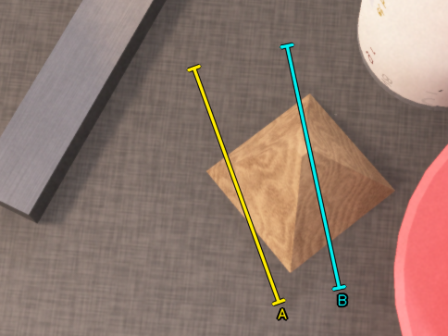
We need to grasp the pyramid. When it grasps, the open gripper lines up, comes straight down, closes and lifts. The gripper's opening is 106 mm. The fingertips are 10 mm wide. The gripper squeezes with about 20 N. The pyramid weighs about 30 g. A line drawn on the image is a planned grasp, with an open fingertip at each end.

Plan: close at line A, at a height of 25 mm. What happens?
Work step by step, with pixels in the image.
Open fingertips: (193, 68) and (278, 302)
Way in: clear.
Between the pads: nothing. They close 8 mm to the side of it.
Answer: The fingers miss it, and close on air.
